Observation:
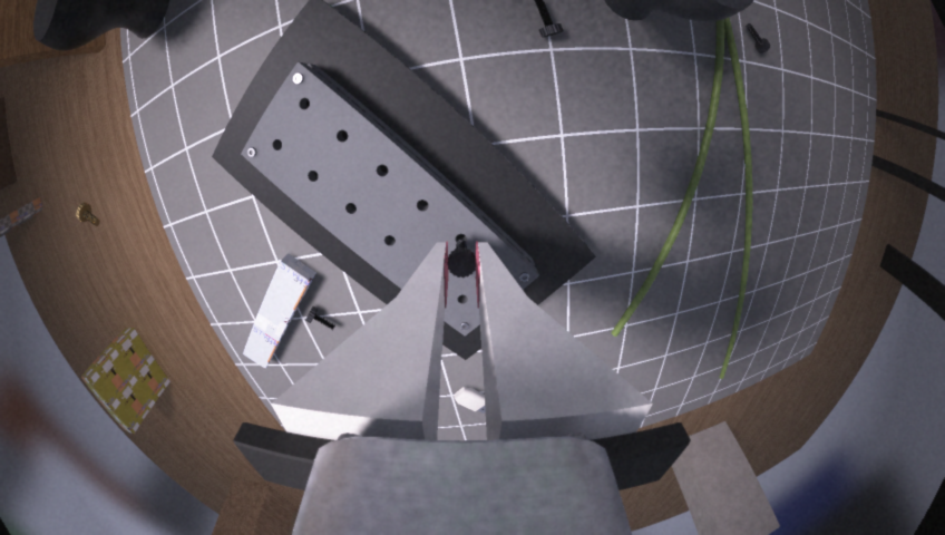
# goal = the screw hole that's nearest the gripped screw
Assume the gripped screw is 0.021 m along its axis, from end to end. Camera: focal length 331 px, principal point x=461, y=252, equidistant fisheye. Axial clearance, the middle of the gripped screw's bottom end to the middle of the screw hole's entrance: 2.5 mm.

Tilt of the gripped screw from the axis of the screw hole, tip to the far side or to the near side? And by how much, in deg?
Far side, 1°
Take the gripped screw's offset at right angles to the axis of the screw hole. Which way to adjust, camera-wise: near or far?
Near.
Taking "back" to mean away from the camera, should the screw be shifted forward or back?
forward
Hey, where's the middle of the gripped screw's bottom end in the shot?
x=461, y=244
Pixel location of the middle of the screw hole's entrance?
x=461, y=239
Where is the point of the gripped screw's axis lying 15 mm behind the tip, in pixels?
x=461, y=258
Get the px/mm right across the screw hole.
2.2
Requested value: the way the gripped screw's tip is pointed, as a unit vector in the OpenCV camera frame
[-0.01, -0.43, 0.90]
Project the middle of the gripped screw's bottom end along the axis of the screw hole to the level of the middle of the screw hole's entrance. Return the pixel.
x=461, y=241
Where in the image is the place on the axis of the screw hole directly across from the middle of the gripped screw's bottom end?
x=461, y=241
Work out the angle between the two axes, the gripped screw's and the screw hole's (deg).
1°
